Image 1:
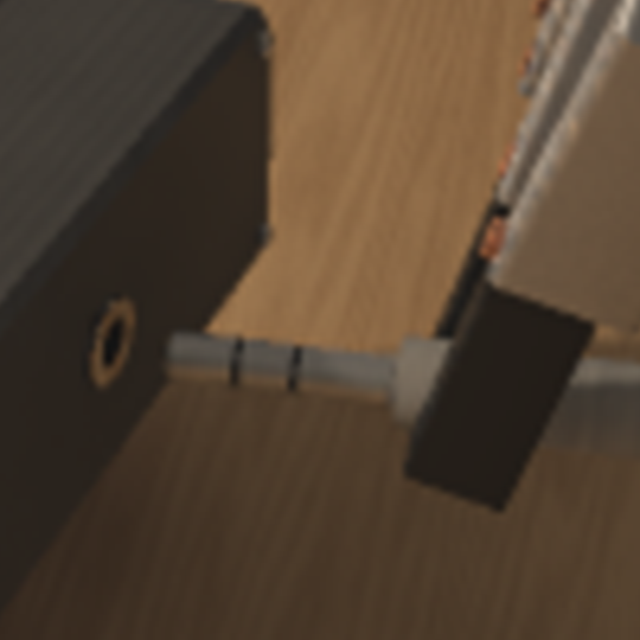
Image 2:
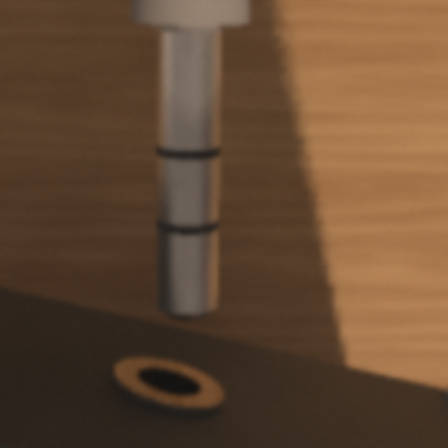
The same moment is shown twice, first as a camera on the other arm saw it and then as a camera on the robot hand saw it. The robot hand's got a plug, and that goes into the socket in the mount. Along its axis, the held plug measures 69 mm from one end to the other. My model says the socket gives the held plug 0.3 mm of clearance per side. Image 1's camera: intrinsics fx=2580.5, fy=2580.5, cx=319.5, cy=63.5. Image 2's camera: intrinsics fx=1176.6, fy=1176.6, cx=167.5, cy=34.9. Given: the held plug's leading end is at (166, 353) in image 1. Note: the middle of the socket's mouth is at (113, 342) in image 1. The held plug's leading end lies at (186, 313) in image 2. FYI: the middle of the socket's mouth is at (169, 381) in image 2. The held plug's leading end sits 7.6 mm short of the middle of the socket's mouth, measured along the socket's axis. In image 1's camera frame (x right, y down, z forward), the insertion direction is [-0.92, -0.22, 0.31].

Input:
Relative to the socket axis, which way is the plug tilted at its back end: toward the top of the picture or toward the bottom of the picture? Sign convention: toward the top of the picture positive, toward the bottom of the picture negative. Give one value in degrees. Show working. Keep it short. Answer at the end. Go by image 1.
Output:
Tip at (166, 353)
50 mm back along its center line: (557, 401)
If it were straight, that would be at (539, 459)
The difference has a component of 61.8 px toward the top of the picture
At about 8.17 px/mm, that's 61.8 / 8.17 = 7.6 mm
Its back end leans asin(7.6 / 50) = 9° that way, so its tip points toward the bottom of the picture
=> 9

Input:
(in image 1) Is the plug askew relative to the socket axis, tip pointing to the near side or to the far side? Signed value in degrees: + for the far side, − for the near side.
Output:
-9

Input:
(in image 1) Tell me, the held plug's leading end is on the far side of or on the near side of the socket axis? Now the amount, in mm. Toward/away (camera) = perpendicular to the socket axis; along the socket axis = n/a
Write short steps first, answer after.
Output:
Image 1: tip at (166, 353), socket at (113, 342)
Image 2: tip at (186, 313), socket at (169, 381)
Let g be the gap along the axis, d the offset away from image 1's camera, and s the offset downward in image 1
s ≈ -0.5 mm
In image 1 it looks 7.0 mm out along the axis: 0.93 g + 0.36 d = 7.0
In image 2 it looks 0.1 mm across the axis (right is positive): -0.79 d + 0.61 s = 0.1
Solving: g = 7.7 mm, d = -0.5 mm
=> Near side, 0.5 mm

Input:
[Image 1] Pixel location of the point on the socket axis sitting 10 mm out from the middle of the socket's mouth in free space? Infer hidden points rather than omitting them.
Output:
(183, 362)

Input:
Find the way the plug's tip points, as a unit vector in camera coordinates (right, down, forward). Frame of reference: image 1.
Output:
[-0.98, -0.10, 0.14]

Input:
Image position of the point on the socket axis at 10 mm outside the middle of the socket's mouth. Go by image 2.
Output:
(191, 289)

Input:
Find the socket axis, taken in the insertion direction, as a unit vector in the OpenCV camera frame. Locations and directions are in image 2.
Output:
[-0.23, 0.97, 0.08]

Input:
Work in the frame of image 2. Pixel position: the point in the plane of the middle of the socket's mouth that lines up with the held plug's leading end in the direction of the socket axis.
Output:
(169, 384)

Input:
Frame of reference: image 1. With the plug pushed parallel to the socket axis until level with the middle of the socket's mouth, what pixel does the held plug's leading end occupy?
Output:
(112, 338)
